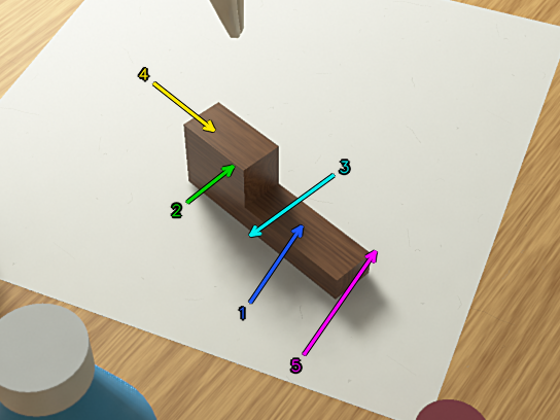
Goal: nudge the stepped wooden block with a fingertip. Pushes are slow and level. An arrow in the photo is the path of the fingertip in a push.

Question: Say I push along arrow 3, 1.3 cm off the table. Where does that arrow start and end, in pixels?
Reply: From (333, 175) to (250, 235)

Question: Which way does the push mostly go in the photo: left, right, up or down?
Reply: left

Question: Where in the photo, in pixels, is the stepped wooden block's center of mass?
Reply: (256, 189)

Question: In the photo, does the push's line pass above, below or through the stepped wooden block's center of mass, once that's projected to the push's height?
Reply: Below it

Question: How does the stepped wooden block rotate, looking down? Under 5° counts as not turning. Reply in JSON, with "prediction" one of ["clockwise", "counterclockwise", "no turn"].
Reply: {"prediction": "clockwise"}
